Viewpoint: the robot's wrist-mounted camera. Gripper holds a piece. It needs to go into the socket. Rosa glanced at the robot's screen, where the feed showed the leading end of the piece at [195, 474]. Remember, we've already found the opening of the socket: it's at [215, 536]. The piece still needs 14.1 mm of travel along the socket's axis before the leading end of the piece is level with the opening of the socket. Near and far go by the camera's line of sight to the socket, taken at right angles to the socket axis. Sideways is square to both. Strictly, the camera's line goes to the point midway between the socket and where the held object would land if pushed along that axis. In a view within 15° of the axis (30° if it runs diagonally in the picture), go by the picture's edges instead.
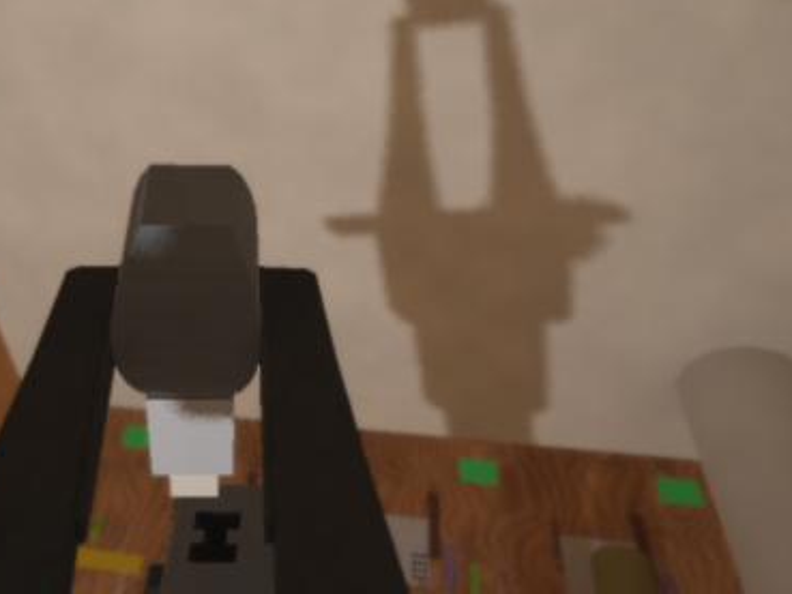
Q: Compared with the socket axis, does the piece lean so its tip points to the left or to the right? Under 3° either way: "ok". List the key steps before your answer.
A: Tip at [195, 474]
50 mm back along its center line: [189, 248]
If it were straight, that would be at [92, 243]
The difference has a component of 84.2 px to the right
At about 8.3 px/mm, that's 84.2 / 8.3 = 10.1 mm
Its tail end leans asin(10.1 / 50) = 12° that way, so its tip points to the left
So: left

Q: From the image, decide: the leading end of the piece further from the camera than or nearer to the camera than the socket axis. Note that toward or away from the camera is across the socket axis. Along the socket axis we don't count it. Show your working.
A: Tip at [195, 474], socket at [215, 536]
Gap along the axis ≈ 14.1 mm
Pushed straight in, it lands at [217, 522]
Its miss has a component of 10.3 px further from the camera
Scale that way ≈ 5.75 px/mm
Offset = 10.3 / 5.75 = 1.8 mm
So: further

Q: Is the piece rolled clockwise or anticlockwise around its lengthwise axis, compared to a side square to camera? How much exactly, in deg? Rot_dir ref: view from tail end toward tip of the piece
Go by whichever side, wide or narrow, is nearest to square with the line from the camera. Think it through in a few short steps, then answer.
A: Across its tip, its midline runs from [172, 474] to [218, 474]
Square to the camera, that would run from [172, 475] to [218, 472]
So it's rolled about 4° clockwise
So: clockwise, 4°

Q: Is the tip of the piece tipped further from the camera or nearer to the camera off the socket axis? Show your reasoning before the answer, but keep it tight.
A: Tip at [195, 474]
50 mm back along its center line: [189, 248]
If it were straight, that would be at [92, 243]
The difference has a component of 37.6 px nearer to the camera
At about 5.15 px/mm, that's 37.6 / 5.15 = 7.3 mm
Its tail end leans asin(7.3 / 50) = 8° that way, so its tip points further from the camera
So: further

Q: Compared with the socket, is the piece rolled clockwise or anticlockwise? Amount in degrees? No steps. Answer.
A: anticlockwise, 7°

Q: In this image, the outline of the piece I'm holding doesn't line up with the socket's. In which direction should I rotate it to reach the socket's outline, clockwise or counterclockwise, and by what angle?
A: Clockwise, 7°.
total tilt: 14°
